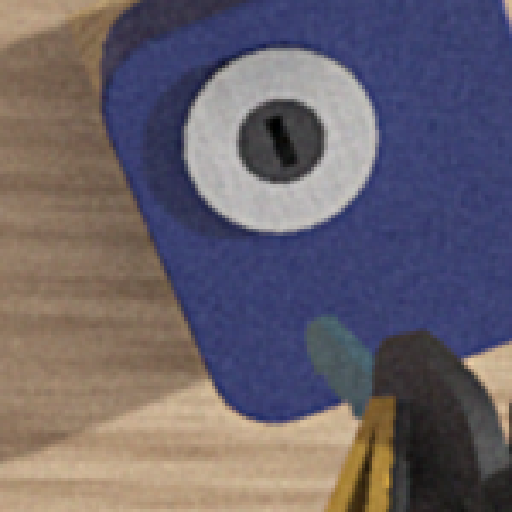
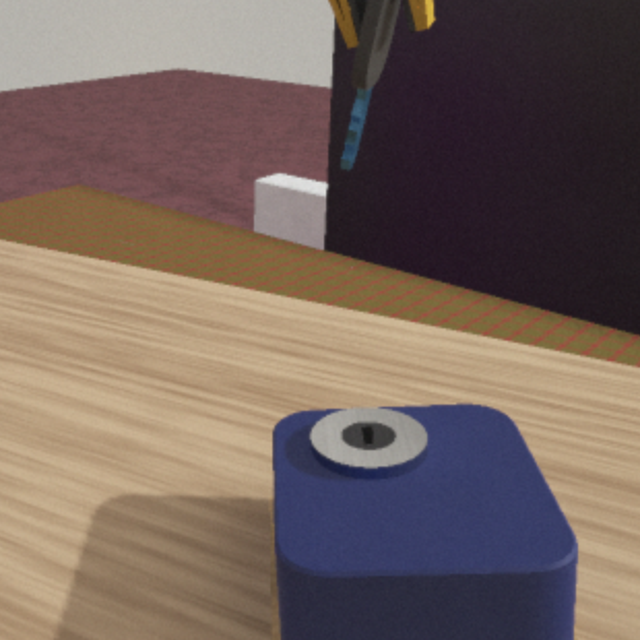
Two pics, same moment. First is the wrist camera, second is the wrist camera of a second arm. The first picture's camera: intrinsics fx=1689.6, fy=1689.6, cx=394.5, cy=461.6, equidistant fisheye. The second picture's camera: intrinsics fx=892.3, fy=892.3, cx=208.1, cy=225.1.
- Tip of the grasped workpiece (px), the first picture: (314, 336)
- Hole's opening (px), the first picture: (281, 141)
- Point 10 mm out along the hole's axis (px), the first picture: (288, 162)
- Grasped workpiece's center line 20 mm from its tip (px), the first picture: (386, 414)
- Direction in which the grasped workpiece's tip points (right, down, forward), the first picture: [-0.41, -0.46, 0.79]
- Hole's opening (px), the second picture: (368, 435)
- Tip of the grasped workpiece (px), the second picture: (346, 168)
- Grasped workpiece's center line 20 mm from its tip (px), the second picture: (365, 84)
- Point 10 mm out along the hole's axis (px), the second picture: (367, 400)
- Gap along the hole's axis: 70.1 mm
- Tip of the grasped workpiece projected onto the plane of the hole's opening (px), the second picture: (355, 436)
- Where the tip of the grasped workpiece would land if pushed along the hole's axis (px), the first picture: (260, 149)

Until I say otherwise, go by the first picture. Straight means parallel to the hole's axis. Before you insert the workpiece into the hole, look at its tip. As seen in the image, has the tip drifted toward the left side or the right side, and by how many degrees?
The left side, 14 degrees

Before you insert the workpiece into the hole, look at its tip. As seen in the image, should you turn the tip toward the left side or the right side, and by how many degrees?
The right side, 14 degrees

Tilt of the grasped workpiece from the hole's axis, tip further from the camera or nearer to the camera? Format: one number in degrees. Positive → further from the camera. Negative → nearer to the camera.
-6

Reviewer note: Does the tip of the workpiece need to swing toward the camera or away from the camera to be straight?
The tip needs to swing 6° away from the camera.

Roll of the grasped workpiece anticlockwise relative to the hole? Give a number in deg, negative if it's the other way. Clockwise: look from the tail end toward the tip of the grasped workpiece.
-17

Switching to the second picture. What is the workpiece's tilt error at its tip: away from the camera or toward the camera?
The tip is off by 5° away from the camera.

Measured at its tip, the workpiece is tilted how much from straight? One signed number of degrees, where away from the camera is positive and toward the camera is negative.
+5°
